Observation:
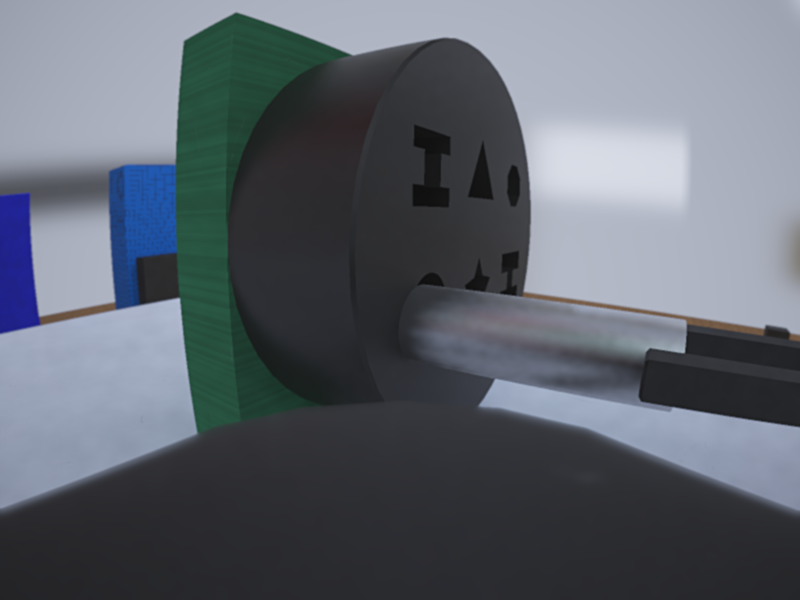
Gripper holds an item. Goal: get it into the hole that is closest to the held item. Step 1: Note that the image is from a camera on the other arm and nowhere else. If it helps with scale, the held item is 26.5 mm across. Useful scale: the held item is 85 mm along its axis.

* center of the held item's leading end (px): (419, 322)
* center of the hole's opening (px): (428, 310)
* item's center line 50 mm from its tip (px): (563, 347)
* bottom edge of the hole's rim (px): (422, 347)
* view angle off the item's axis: 61.6 deg
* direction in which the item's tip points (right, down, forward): [-0.85, -0.13, 0.51]

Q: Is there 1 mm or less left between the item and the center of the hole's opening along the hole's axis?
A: yes
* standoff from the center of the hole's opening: 0 mm
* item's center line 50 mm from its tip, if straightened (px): (563, 347)
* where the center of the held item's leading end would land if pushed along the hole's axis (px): (418, 322)
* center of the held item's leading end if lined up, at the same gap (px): (429, 310)

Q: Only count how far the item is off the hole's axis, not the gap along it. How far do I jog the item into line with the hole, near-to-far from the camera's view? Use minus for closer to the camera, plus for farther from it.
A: +6 mm

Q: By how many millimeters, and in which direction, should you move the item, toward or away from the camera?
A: 6 mm away from the camera

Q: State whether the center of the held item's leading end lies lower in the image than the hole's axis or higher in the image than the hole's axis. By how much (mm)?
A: lower, 5 mm

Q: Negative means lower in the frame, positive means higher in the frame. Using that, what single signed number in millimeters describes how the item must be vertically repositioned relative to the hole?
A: +5 mm
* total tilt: 0.0 deg
